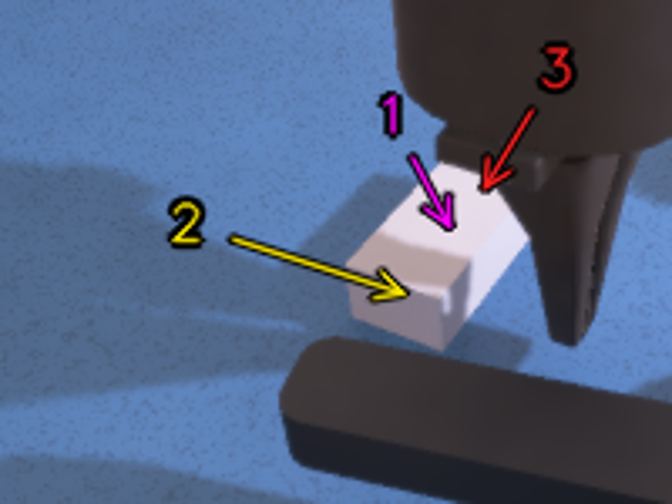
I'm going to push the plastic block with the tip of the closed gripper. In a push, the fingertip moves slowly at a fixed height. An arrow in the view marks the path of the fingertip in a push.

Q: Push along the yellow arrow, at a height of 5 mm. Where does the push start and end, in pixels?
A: From [232, 239] to [403, 293]

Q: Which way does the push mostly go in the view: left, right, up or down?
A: right

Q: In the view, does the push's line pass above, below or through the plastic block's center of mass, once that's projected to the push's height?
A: Below it

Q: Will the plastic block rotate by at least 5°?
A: Yes.
